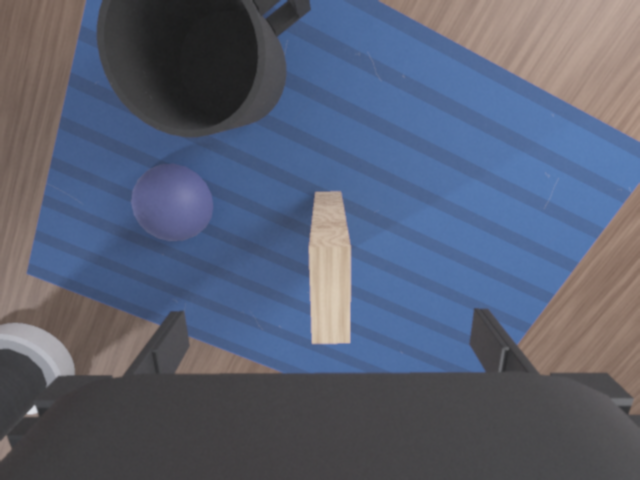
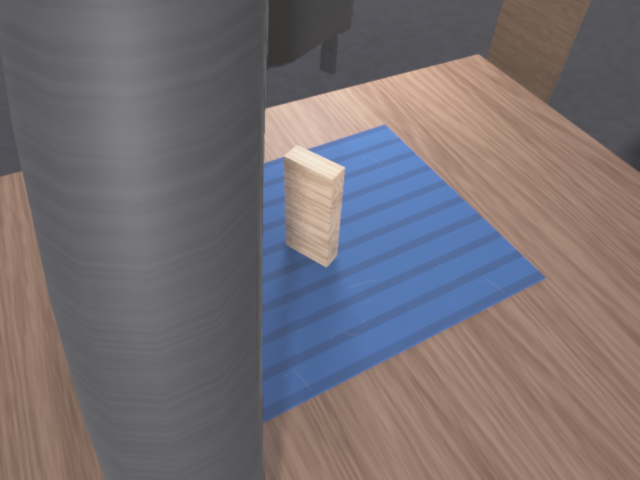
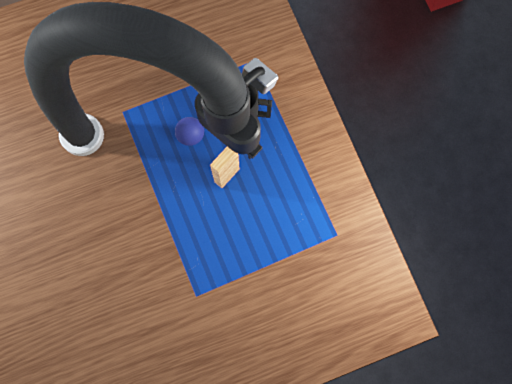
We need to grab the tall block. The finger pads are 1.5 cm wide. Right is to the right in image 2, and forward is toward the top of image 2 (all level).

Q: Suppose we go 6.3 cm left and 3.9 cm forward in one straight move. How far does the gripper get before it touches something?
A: All the way
